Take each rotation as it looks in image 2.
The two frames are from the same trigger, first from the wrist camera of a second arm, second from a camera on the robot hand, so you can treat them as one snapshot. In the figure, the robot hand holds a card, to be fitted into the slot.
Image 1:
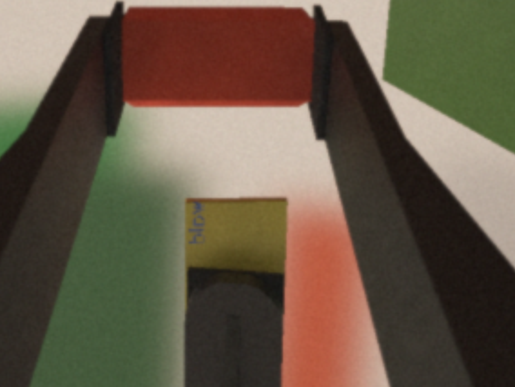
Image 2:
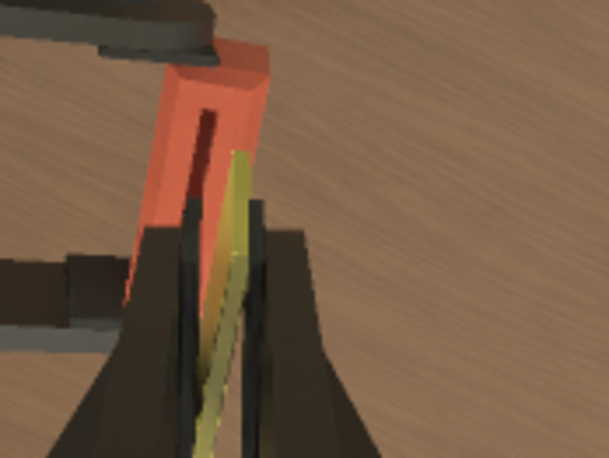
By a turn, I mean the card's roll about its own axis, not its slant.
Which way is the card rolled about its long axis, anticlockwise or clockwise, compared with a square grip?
Clockwise
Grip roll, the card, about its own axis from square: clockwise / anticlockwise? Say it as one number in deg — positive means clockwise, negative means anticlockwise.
9
